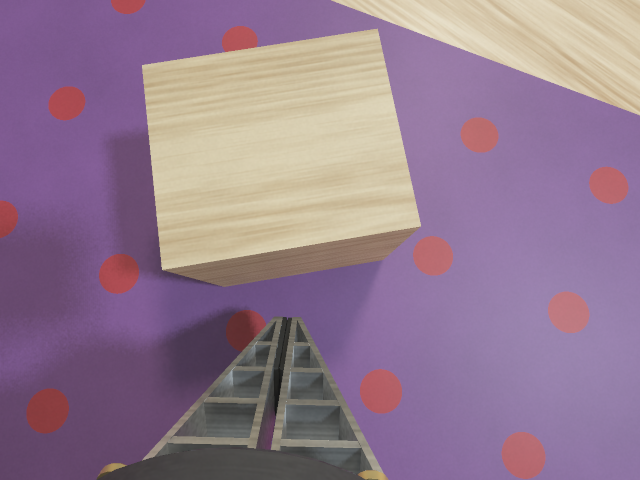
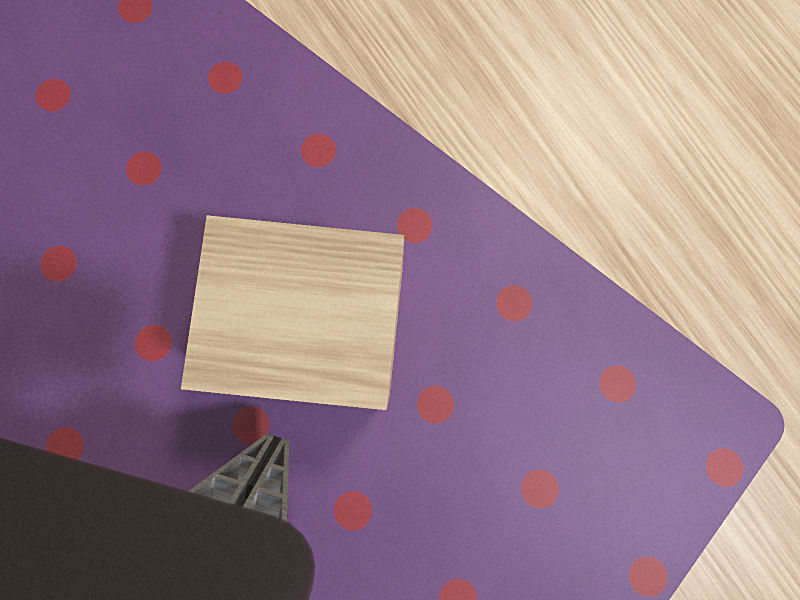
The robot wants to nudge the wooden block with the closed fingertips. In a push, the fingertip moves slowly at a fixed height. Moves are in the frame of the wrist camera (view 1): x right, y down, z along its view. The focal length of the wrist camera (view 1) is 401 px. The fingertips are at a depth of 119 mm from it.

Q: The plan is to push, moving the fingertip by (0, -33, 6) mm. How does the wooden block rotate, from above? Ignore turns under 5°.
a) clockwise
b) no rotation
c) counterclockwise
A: b
